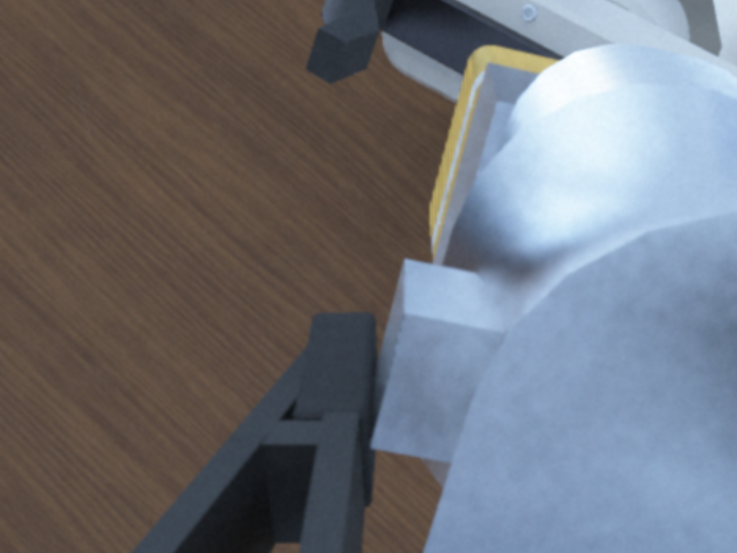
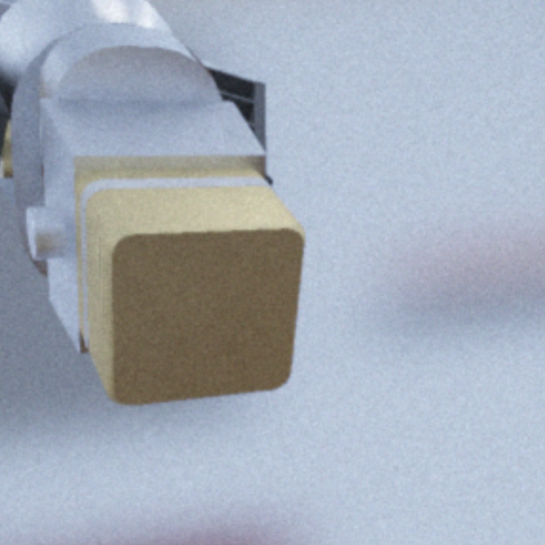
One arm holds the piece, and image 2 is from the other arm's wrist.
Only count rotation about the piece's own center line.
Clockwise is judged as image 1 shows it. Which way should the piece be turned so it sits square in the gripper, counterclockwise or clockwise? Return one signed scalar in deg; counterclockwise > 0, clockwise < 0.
14
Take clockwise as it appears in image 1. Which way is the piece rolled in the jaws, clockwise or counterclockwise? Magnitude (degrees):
14 degrees clockwise
